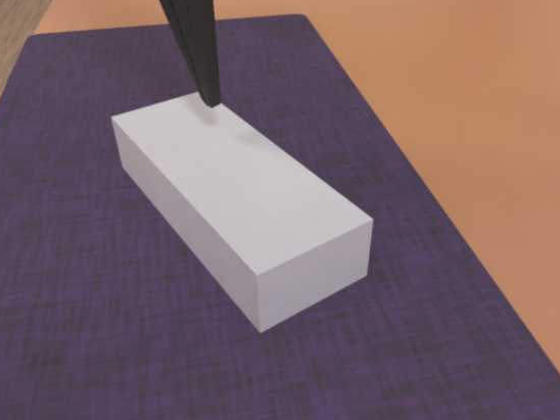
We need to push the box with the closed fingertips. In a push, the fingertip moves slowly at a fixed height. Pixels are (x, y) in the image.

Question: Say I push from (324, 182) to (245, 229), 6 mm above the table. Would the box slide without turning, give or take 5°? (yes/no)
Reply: no
